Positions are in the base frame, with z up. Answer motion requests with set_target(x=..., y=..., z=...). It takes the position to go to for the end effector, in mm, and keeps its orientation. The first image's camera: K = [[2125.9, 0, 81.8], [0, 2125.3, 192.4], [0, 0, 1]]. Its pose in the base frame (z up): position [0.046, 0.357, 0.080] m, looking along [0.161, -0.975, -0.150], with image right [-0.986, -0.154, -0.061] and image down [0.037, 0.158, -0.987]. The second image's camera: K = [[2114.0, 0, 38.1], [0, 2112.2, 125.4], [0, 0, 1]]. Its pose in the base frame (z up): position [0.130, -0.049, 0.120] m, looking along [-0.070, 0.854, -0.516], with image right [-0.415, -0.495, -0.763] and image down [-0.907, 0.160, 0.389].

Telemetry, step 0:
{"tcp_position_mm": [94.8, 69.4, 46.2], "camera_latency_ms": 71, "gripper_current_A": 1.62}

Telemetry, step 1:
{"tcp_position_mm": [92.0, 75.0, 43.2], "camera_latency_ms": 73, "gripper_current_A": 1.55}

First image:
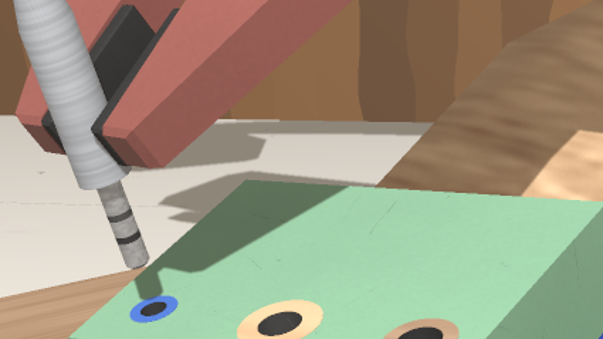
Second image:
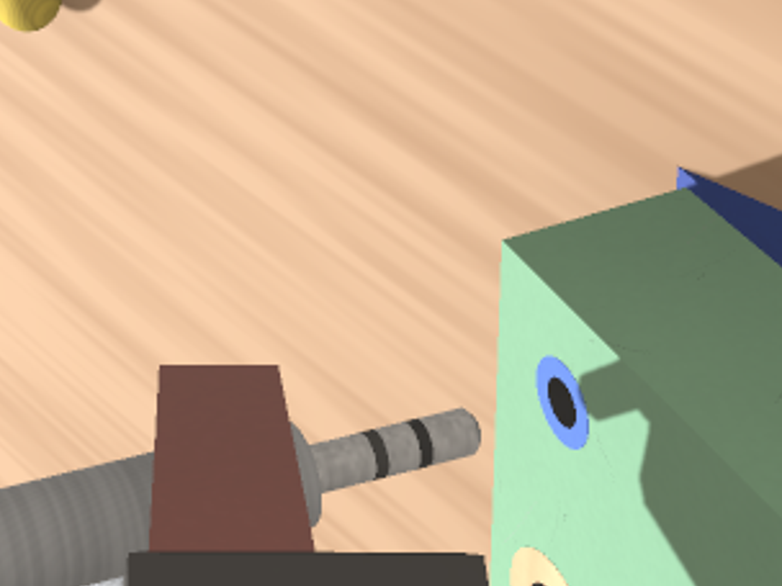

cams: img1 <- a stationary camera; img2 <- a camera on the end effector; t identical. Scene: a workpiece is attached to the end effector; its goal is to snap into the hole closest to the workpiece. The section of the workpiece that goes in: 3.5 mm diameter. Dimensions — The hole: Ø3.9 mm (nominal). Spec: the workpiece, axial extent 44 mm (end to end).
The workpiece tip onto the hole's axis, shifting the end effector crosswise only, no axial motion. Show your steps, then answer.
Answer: Now at [92.0, 75.0, 43.2]
Move by [0.0, -0.1, 0.0]
x: 92.0 + 0.0 = 92.0
y: 75.0 - 0.1 = 74.9
z: 43.2 + 0.0 = 43.2
So: set_target(x=92.0, y=74.9, z=43.2)

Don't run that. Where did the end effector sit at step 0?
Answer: [94.8, 69.4, 46.2]

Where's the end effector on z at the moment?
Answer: 43.2 mm
